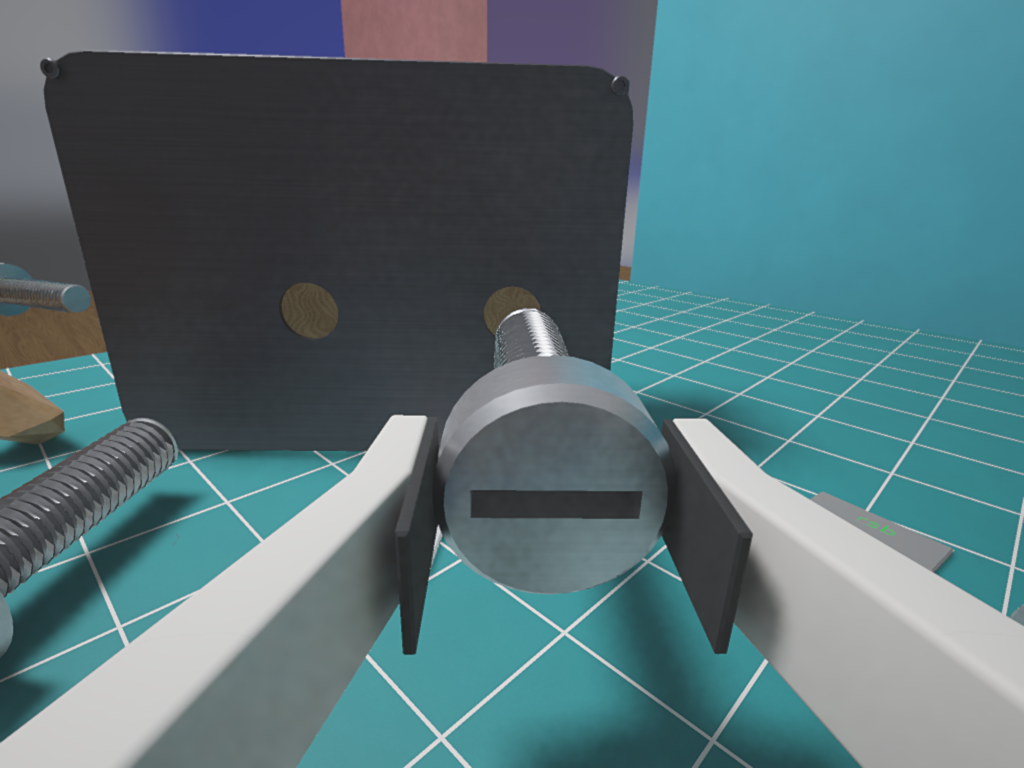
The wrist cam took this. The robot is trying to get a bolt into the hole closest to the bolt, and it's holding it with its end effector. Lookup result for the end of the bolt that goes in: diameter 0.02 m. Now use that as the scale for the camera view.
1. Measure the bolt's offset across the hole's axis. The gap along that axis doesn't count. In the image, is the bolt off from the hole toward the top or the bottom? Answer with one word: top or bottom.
top
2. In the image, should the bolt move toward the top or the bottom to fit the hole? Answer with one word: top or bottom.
bottom
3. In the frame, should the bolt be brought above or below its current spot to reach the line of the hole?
Below
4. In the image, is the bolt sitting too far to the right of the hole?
Yes
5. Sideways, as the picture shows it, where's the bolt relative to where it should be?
Too far right
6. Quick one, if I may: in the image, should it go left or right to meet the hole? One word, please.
left
